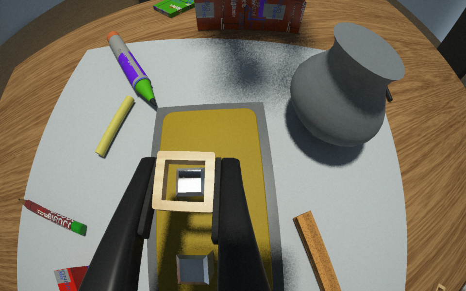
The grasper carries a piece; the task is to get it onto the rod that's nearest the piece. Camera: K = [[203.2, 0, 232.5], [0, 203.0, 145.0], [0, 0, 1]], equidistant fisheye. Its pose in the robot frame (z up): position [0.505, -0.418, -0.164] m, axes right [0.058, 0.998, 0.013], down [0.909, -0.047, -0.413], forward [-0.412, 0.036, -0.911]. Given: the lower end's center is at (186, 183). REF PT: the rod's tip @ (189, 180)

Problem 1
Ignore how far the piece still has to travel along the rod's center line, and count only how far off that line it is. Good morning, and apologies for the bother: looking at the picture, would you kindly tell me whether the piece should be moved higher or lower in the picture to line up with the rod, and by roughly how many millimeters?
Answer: Higher, by 3.5 mm

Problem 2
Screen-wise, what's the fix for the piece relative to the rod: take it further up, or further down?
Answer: Take it further up on the screen.

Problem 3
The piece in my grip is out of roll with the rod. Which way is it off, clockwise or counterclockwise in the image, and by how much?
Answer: Clockwise, by 3°.

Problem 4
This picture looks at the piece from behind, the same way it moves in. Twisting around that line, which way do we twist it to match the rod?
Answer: Counterclockwise.
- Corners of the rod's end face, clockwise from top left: (178, 170), (200, 169), (200, 191), (178, 192)

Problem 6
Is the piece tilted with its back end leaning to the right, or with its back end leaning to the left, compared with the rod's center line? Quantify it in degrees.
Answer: Right, 2°

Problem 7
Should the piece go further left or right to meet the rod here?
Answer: left

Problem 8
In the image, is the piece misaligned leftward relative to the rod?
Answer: No

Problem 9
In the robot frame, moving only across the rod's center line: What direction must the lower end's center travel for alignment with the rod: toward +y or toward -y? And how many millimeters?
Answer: -y, 0.8 mm

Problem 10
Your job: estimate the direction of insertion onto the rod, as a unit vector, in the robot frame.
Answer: [0.00, 0.00, -1.00]

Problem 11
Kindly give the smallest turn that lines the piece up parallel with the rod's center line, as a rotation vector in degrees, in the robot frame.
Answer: [2, -2, 0]
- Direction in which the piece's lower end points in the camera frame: [-0.05, 0.39, 0.92]
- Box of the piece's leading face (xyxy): [156, 155, 215, 213]
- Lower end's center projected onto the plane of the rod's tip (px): (191, 189)
